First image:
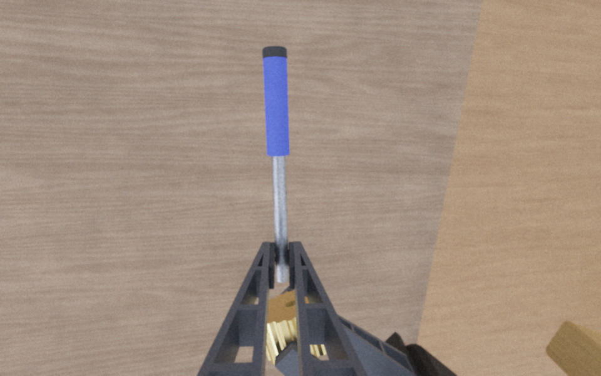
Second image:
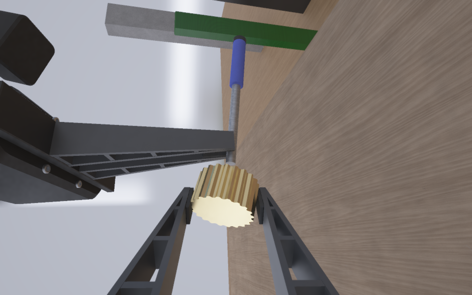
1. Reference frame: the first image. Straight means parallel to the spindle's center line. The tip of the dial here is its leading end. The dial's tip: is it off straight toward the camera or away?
Away, by 9°.
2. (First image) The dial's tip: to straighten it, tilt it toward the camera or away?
Toward, by 9°.
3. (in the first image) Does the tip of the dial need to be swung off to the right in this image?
Yes.
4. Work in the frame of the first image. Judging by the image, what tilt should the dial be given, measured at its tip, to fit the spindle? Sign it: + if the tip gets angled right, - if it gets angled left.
15°
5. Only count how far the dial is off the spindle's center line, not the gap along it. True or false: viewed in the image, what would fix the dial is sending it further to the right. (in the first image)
False
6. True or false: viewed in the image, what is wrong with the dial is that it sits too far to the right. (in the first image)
True
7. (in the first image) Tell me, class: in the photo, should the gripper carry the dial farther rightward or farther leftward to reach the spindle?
It should carry it farther leftward.
